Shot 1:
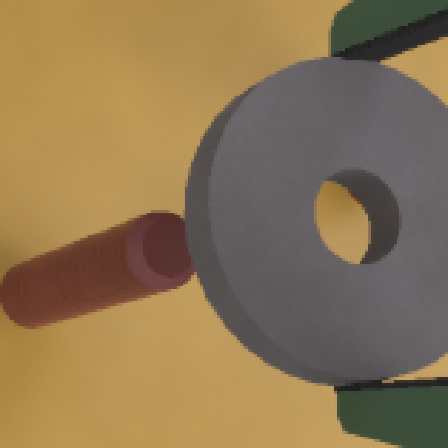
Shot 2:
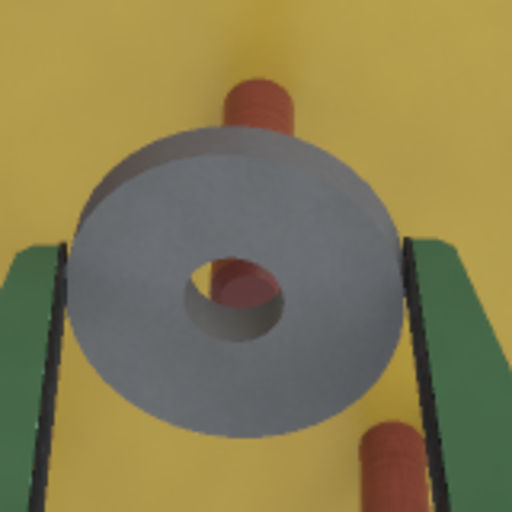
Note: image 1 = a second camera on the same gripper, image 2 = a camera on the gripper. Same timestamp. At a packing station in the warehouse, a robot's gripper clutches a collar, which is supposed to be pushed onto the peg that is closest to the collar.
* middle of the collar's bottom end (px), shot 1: (328, 227)

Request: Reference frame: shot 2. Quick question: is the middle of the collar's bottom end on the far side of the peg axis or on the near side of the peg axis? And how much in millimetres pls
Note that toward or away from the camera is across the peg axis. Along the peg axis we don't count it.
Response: 12 mm to the near side

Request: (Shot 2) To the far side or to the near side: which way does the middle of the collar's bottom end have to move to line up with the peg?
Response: far side

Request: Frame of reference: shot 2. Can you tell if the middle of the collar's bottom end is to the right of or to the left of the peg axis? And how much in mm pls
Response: 1 mm left
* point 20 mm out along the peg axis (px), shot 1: (277, 212)
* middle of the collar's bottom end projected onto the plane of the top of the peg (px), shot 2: (241, 201)

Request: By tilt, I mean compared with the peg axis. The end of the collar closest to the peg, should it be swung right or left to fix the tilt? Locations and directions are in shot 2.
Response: It should be swung left.

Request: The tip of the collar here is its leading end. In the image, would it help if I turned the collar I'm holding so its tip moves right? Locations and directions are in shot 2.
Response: No
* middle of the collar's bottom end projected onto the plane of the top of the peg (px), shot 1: (270, 245)
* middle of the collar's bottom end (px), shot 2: (238, 267)
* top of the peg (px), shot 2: (249, 300)
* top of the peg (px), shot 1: (168, 248)
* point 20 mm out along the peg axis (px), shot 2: (242, 440)
